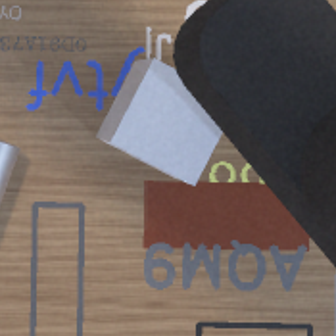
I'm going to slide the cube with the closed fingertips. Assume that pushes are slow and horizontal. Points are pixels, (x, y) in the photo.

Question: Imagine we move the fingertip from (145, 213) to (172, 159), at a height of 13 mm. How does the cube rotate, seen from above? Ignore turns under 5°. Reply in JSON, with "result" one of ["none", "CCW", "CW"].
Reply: {"result": "CCW"}
